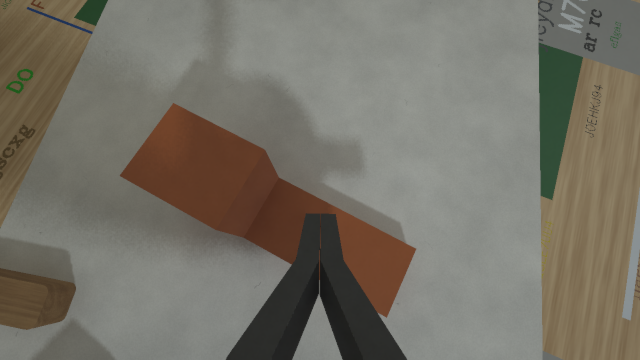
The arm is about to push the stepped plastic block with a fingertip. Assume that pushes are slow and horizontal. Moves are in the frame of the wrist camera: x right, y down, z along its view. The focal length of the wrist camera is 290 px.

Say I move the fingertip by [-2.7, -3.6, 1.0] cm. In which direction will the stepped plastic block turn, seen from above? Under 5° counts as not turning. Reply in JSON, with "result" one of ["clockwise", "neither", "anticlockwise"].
{"result": "anticlockwise"}

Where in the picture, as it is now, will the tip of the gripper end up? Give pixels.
[259, 147]

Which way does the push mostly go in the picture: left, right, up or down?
up

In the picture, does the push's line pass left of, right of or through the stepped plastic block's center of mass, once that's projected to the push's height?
Right of it

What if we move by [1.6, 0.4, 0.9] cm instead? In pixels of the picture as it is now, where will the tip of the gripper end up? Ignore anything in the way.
[357, 235]

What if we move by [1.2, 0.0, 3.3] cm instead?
[343, 220]
